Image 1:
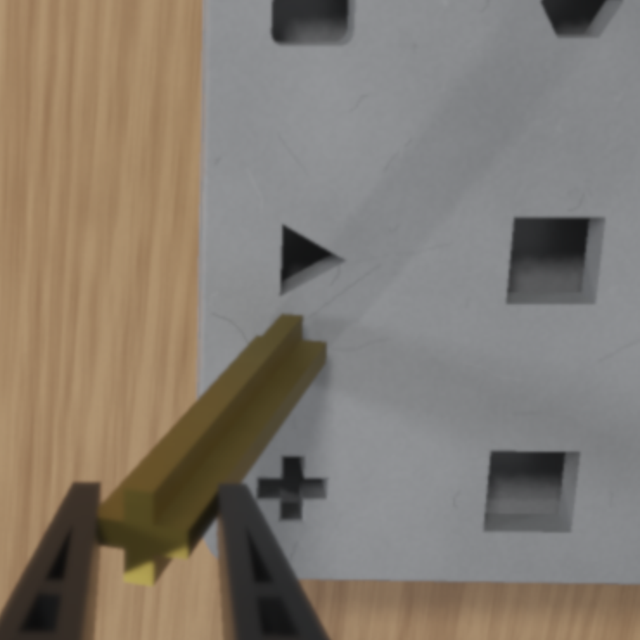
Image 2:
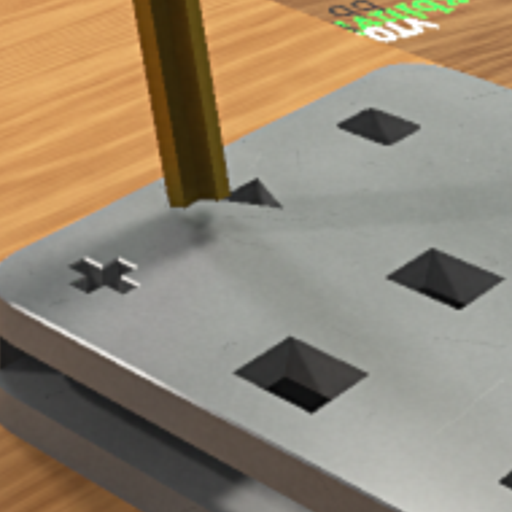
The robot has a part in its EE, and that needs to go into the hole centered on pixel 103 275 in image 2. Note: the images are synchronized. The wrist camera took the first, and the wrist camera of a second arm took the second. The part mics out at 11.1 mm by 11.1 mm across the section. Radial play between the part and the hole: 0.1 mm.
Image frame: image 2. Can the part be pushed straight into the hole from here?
No. Tilt the part's tail end 14.2° to the right and 11.4° toward the viewer, pivoting on its leading end. Move the part 14 mm to the left and 21 mm toward the viewer. Then guide it straight in.
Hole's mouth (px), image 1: (293, 489)
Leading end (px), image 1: (291, 348)
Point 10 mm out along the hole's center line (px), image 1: (299, 514)
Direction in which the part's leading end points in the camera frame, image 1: [0.36, -0.30, 0.88]
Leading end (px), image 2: (198, 196)
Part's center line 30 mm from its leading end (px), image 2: (168, 17)
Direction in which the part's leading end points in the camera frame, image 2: [0.22, 0.90, 0.39]
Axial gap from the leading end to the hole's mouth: 4 mm
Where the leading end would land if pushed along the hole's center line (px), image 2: (196, 217)
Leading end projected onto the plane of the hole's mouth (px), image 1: (288, 341)
